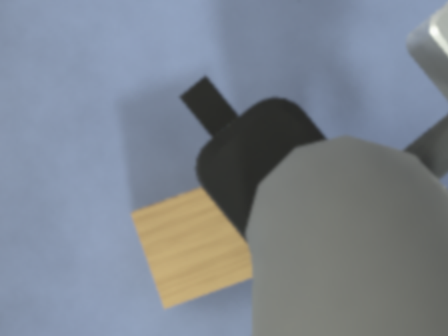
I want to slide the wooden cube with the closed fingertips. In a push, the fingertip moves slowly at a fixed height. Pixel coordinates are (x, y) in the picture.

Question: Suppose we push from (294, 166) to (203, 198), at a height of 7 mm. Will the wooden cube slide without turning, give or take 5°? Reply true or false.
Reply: false
